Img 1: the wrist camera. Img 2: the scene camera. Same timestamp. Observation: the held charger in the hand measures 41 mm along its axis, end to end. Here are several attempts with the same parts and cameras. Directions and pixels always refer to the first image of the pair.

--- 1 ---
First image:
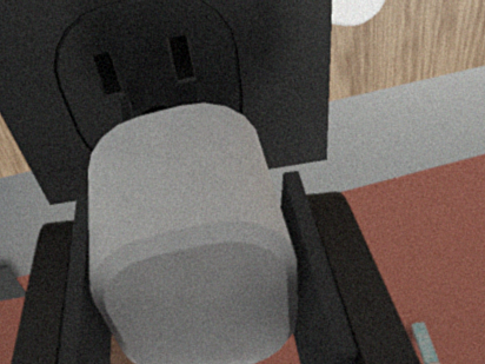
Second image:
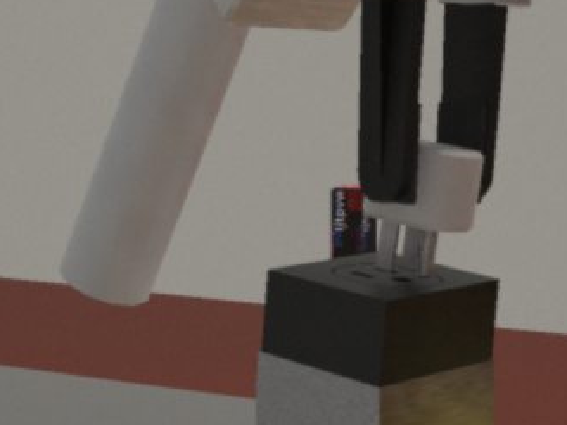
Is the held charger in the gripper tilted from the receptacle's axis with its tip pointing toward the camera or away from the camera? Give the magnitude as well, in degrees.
1° away

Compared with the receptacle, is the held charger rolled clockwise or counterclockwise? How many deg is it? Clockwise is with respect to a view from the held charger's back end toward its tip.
0°

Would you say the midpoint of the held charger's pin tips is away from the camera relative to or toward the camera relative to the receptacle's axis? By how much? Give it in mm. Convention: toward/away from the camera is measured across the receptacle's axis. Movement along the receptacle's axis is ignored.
6.2 mm away

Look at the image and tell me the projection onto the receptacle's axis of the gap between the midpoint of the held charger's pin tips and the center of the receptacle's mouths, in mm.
1.9

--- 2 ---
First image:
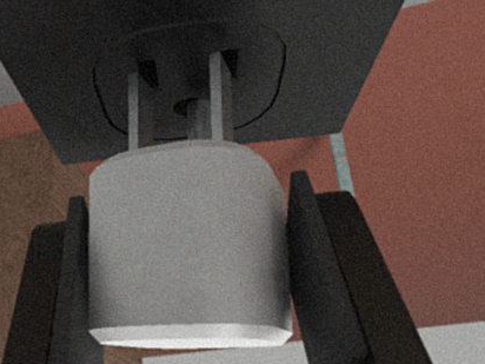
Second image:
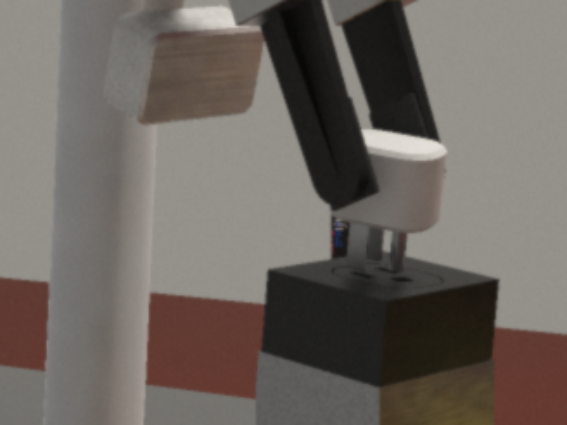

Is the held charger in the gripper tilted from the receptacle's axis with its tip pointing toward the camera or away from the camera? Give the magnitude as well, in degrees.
4° toward

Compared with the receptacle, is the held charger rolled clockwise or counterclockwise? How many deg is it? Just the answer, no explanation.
17° counterclockwise

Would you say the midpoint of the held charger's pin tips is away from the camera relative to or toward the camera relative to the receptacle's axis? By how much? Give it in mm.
3.8 mm toward

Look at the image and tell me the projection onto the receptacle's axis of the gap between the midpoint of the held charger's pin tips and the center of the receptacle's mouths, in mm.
2.0

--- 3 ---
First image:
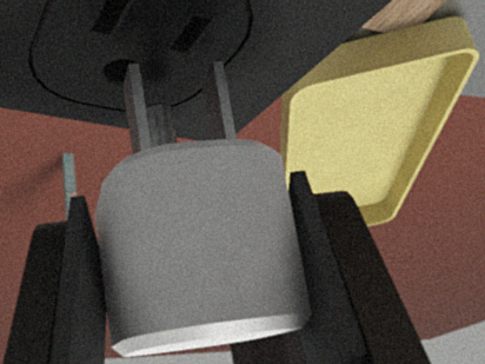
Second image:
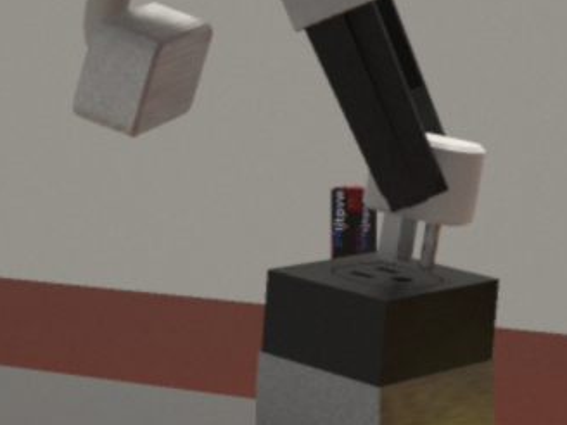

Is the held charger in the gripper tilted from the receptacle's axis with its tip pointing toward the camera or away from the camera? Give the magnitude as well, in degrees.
5° toward

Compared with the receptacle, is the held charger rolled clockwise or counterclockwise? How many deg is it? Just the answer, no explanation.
15° counterclockwise

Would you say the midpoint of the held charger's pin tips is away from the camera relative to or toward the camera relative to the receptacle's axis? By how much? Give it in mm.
5.8 mm away

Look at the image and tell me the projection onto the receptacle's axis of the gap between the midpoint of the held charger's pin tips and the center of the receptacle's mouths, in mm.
3.6

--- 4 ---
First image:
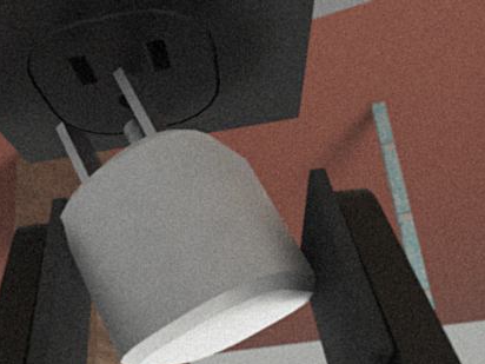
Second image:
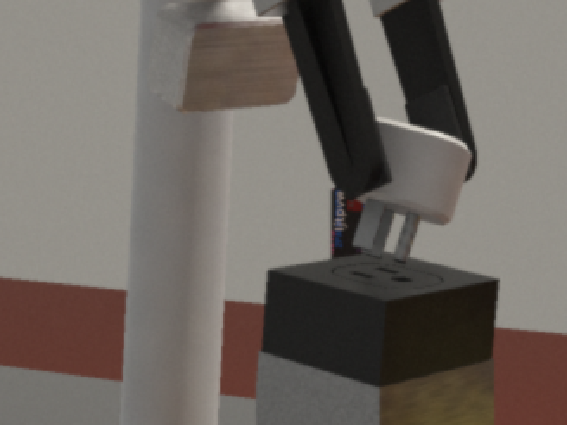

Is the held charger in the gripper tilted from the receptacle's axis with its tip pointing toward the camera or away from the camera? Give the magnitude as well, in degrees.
5° away

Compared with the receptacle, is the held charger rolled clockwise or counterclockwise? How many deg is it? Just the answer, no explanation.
21° counterclockwise

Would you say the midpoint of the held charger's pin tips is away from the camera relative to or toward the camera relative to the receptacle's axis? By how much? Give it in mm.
0.7 mm toward

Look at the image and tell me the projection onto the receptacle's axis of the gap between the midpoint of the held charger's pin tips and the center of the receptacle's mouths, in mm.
6.0

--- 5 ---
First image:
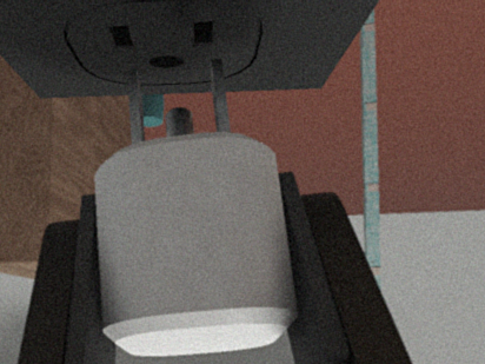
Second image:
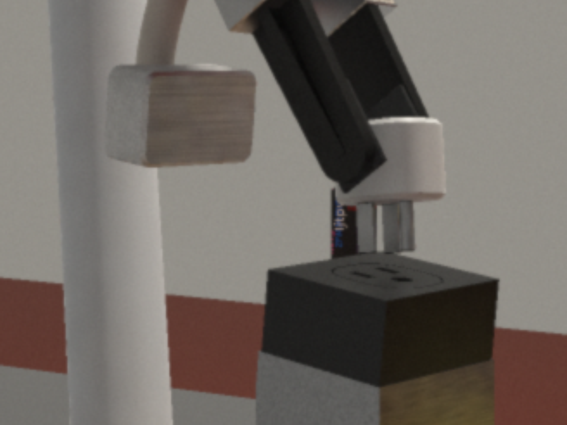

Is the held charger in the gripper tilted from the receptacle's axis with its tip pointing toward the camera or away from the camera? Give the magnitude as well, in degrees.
15° away

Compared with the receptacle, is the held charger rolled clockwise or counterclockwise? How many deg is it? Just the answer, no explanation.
0°

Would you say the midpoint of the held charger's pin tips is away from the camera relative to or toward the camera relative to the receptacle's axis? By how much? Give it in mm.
0.2 mm toward

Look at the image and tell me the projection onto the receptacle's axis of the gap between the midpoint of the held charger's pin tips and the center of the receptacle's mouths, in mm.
7.3
